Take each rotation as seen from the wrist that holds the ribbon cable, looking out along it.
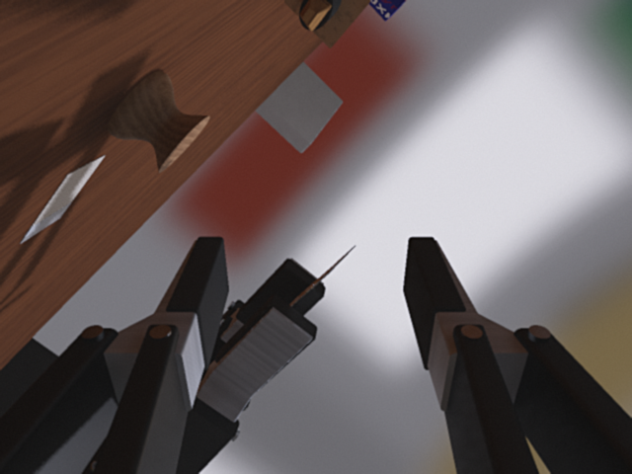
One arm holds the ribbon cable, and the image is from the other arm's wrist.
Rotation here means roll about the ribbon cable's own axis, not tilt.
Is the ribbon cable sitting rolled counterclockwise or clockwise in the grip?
counterclockwise

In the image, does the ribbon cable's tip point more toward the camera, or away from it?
toward
